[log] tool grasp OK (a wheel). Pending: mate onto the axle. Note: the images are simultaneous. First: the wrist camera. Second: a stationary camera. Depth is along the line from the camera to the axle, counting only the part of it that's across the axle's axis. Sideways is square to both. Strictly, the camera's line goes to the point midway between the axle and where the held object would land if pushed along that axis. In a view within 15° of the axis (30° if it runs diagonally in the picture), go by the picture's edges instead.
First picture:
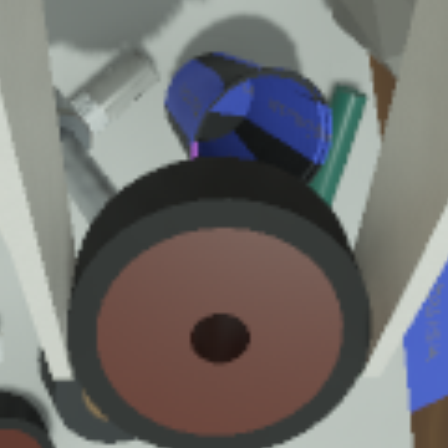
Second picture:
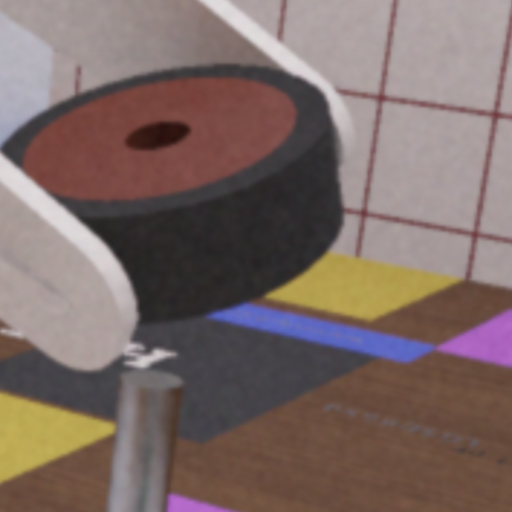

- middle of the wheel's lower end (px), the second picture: [177, 242]
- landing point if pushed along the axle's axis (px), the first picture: [173, 233]
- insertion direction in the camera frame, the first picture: [-0.36, -0.51, 0.78]
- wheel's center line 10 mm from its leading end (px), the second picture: [165, 177]
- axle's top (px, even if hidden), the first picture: [140, 255]
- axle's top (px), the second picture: [151, 379]
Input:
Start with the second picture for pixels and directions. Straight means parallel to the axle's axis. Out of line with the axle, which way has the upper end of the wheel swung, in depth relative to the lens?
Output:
Toward the lens
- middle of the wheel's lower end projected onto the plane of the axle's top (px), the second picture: [163, 366]
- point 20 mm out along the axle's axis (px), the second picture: [167, 237]
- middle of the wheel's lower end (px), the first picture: [215, 284]
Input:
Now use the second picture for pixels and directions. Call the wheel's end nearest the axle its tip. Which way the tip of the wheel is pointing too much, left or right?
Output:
It points too much to the right.
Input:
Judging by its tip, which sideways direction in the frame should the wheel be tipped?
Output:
Left
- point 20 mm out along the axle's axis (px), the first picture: [183, 314]
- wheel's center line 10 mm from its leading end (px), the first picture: [218, 316]
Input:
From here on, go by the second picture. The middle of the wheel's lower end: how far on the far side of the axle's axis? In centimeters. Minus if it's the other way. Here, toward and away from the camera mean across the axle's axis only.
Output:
0.70
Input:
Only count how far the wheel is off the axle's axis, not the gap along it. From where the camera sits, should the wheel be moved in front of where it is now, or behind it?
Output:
in front
